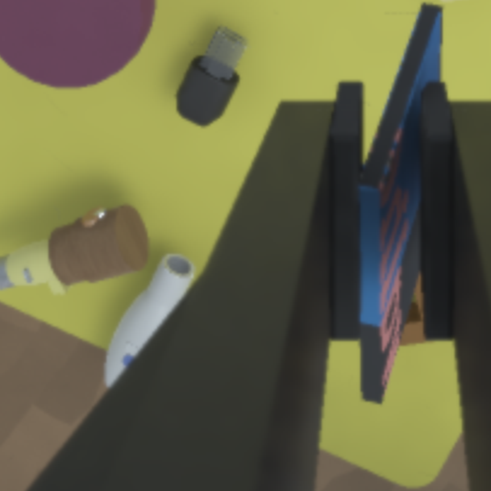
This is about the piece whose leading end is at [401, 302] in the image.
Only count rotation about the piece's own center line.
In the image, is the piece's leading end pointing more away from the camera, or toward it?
away

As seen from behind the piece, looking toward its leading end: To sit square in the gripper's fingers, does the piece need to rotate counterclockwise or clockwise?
counterclockwise

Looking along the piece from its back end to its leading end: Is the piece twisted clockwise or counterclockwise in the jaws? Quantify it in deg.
clockwise, 14°

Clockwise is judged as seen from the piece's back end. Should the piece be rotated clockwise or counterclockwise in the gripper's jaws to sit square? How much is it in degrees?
counterclockwise, 14°

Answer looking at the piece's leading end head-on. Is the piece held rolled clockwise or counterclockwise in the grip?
counterclockwise
